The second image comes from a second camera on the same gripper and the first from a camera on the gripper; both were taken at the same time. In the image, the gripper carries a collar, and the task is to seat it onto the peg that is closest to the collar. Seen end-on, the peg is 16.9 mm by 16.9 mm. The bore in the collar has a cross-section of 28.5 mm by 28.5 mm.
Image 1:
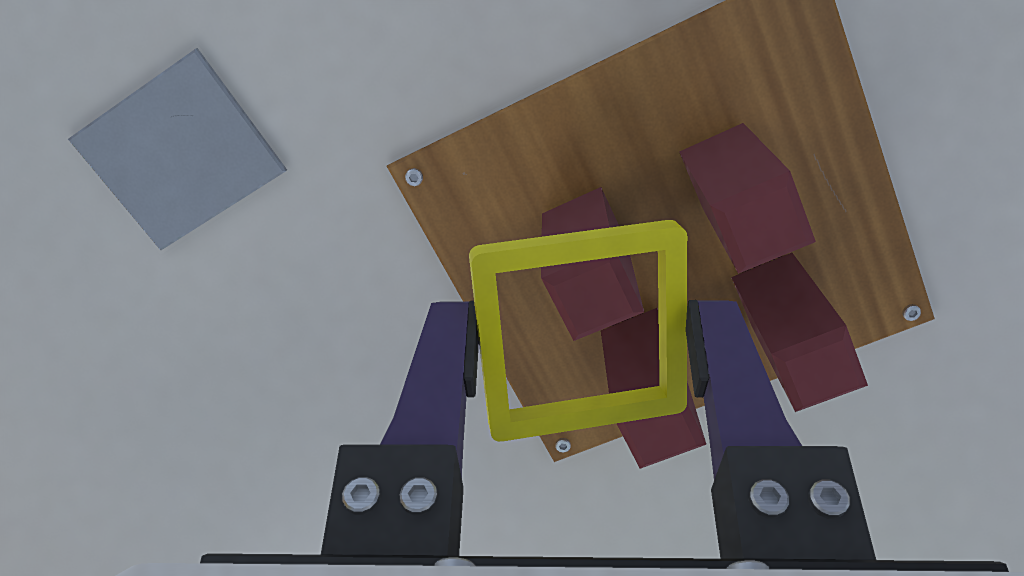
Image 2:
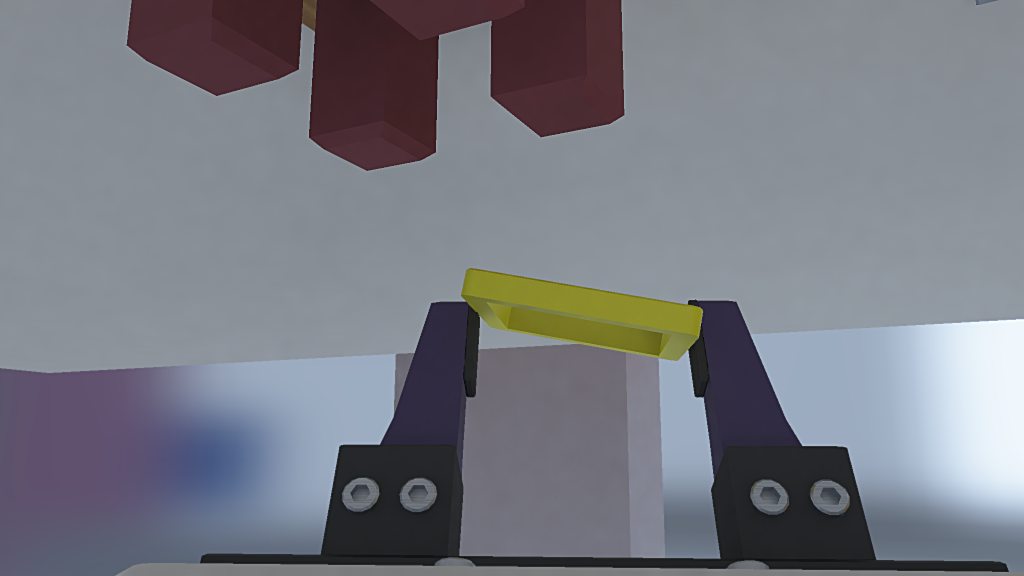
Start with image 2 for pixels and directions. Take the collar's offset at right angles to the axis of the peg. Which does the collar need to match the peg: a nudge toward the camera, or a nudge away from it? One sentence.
It needs a nudge toward the camera.
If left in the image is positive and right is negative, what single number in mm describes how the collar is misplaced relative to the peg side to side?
-3.9 mm
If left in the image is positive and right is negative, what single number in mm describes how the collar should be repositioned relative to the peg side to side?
+3.9 mm
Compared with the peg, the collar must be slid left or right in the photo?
Left
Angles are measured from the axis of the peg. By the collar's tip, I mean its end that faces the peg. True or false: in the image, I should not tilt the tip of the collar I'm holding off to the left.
False
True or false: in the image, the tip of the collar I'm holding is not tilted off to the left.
True
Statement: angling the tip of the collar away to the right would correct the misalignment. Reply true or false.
false
